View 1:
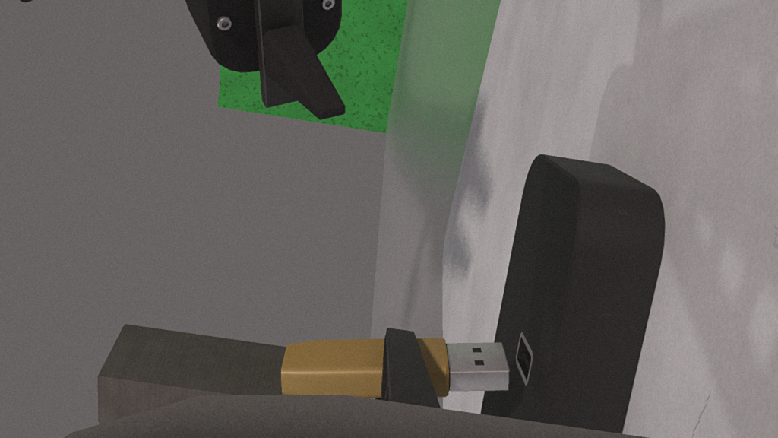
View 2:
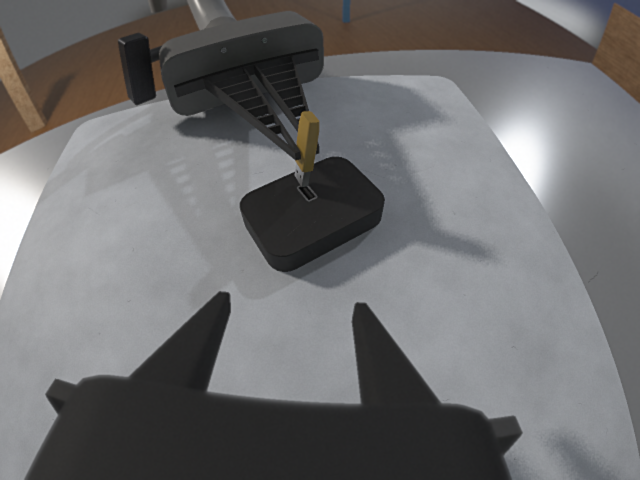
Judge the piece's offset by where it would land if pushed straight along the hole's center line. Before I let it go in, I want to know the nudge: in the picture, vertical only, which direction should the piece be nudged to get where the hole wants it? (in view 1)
Up
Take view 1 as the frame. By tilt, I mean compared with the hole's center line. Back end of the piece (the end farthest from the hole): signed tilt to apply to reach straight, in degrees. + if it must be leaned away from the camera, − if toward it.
-5°
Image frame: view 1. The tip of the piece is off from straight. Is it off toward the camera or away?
toward
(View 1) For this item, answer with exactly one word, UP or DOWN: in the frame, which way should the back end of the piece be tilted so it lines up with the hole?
UP
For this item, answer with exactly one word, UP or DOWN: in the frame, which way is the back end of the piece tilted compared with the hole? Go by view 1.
DOWN
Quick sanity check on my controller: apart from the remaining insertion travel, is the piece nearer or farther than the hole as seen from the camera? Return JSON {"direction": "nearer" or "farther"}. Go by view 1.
{"direction": "nearer"}
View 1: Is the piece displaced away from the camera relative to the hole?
No
